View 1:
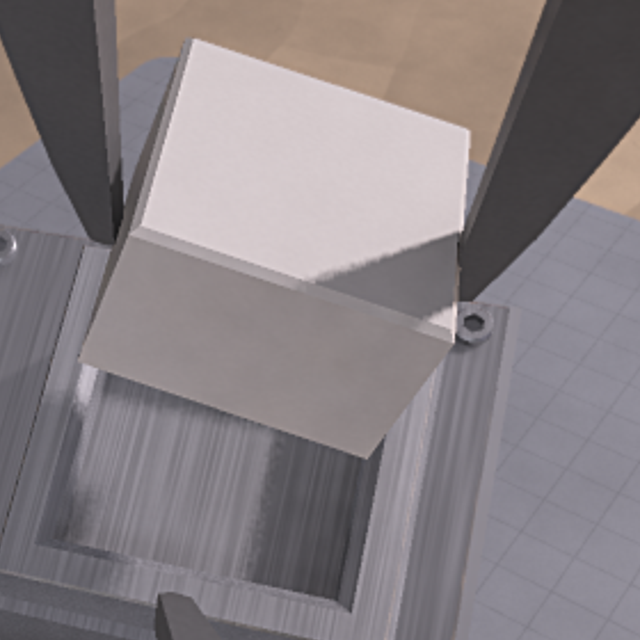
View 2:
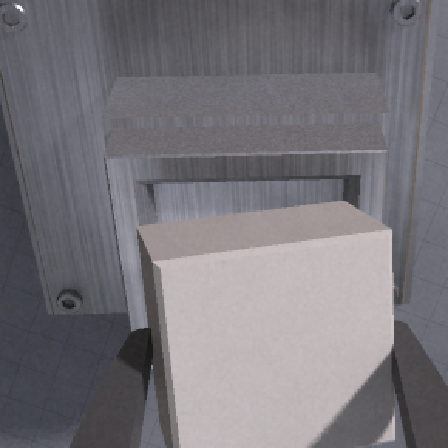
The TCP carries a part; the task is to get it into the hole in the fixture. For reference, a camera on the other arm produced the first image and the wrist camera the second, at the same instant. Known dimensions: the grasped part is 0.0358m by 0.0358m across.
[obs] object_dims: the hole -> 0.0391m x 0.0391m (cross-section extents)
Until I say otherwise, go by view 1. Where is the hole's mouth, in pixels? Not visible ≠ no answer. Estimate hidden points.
[221, 435]

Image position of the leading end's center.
[241, 309]

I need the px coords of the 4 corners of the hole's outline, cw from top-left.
[117, 290], [390, 337], [339, 596], [51, 534]

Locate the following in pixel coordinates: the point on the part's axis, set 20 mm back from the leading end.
[303, 192]

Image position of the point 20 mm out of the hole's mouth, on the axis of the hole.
[227, 370]

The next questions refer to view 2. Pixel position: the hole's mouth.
[251, 270]

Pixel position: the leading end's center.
[249, 310]

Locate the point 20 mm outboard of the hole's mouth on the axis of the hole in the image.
[251, 332]

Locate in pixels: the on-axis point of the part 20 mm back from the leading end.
[280, 353]

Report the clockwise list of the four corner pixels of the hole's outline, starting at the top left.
[144, 188], [350, 183], [343, 341], [164, 346]

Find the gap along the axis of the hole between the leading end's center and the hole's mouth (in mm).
23 mm

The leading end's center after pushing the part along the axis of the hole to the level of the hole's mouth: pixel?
[250, 240]

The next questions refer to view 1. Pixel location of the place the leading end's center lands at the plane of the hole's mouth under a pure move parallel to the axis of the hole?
[233, 388]

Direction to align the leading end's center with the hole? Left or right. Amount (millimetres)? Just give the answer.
Left, 1 mm

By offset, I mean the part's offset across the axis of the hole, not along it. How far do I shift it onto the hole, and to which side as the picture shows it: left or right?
1 mm to the left

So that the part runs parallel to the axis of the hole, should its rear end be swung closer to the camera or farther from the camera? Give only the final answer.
Closer

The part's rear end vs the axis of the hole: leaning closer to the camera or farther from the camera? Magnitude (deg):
Farther, 16°

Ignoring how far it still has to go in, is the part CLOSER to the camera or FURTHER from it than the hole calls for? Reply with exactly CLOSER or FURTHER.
FURTHER

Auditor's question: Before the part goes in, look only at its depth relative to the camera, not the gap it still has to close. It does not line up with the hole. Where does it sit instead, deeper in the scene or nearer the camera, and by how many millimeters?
Deeper in the scene, 7 mm

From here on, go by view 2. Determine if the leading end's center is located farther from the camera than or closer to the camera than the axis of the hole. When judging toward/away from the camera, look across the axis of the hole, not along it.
Closer

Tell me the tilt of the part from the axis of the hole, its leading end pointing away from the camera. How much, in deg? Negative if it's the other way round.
18

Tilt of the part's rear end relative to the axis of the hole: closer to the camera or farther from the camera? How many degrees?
Closer, 18°
